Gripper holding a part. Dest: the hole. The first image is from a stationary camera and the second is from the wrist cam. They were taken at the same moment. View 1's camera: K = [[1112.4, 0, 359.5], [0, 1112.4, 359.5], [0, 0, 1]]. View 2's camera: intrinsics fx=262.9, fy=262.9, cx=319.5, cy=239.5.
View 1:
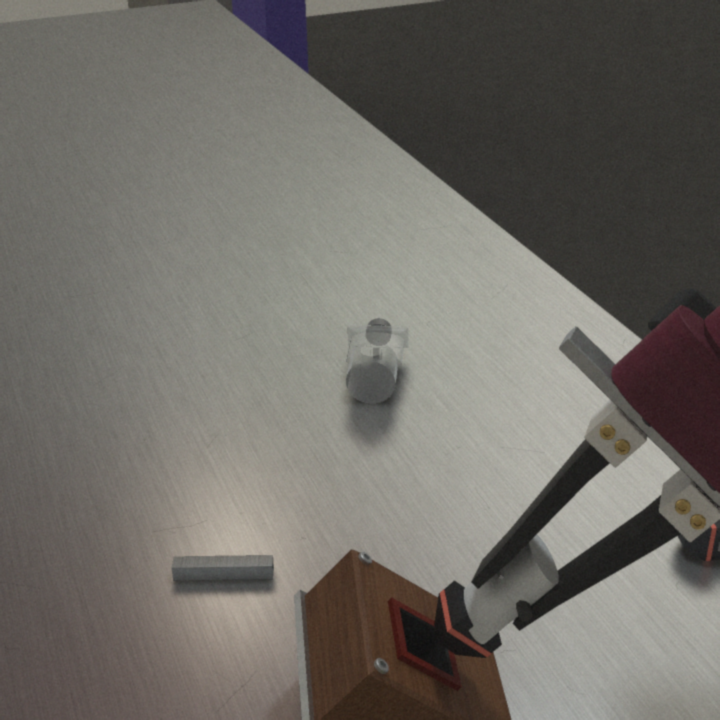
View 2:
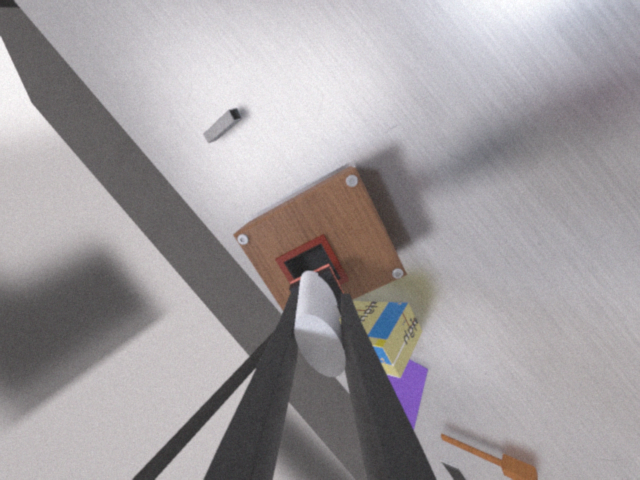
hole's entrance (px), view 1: (426, 641)
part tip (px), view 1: (445, 639)
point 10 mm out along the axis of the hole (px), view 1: (441, 627)
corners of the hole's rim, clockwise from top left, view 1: (400, 608), (442, 632), (452, 674), (408, 651)
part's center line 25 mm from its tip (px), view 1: (485, 605)
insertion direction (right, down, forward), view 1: [-0.64, 0.69, 0.35]
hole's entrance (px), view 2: (312, 270)
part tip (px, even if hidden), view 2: (318, 281)
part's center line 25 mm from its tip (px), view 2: (319, 302)
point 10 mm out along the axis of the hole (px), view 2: (311, 277)
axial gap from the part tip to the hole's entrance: 9 mm
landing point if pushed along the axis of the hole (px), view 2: (319, 275)
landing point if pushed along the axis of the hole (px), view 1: (431, 651)
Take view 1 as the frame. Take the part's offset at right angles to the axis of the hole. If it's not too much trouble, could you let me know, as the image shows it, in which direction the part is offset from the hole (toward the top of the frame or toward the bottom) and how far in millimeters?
Toward the bottom of the frame, 5 mm
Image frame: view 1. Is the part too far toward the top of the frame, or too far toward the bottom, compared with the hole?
Too far toward the bottom
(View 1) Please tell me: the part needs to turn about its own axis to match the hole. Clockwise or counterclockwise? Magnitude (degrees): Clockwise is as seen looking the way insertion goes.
2° counterclockwise
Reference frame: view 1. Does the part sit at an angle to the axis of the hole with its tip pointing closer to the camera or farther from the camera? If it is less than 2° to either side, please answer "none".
none
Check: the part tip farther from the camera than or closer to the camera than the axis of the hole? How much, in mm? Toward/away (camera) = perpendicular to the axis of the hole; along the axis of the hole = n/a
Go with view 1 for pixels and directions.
3 mm closer
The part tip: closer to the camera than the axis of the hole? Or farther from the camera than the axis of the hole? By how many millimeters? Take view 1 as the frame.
3 mm closer
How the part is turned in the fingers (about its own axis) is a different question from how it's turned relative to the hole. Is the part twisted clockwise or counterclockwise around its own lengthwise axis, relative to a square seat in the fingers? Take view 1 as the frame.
counterclockwise
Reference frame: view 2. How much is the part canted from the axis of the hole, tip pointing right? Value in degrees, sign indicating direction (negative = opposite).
-2
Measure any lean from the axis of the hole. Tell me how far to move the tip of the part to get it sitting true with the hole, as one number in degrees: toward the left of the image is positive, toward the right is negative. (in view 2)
-2°
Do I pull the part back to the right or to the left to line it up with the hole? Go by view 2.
left
